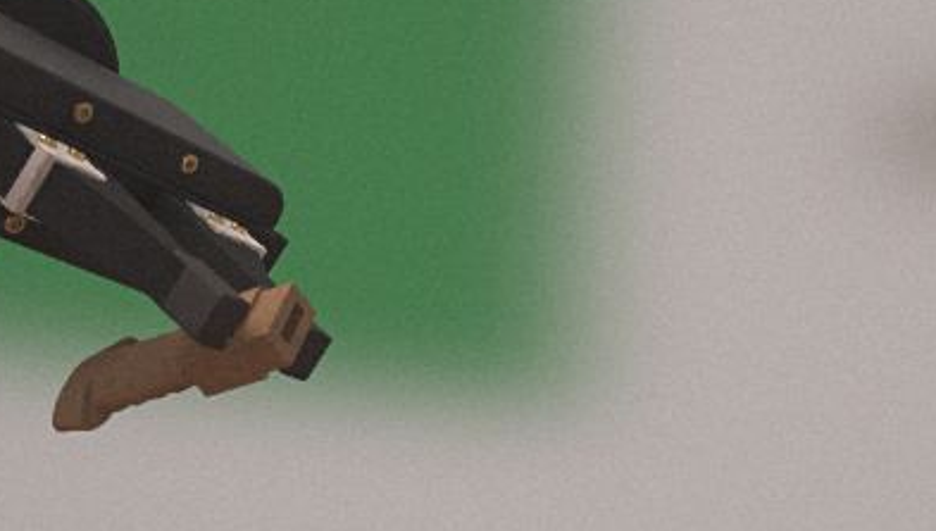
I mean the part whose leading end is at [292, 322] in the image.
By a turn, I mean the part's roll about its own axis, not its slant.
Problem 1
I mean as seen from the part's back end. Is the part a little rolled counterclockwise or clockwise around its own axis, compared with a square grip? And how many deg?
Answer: Counterclockwise, 30°
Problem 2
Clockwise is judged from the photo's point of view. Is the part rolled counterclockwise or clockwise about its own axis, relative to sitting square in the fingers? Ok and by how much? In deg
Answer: Clockwise, 30°
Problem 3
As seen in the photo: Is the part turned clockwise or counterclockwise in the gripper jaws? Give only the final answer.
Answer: Clockwise
